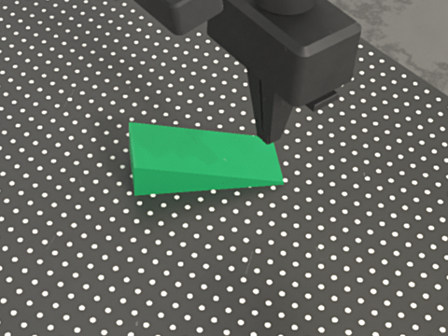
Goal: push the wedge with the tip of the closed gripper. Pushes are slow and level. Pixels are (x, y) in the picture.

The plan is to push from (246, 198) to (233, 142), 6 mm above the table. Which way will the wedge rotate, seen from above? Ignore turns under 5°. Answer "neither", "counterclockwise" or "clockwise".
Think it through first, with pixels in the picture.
In the picture, it goes mostly up.
The center of mass is at (185, 159).
The push's line passes right of the center of mass.
Pushing up, right of the center of mass, turns it counterclockwise.
Answer: counterclockwise
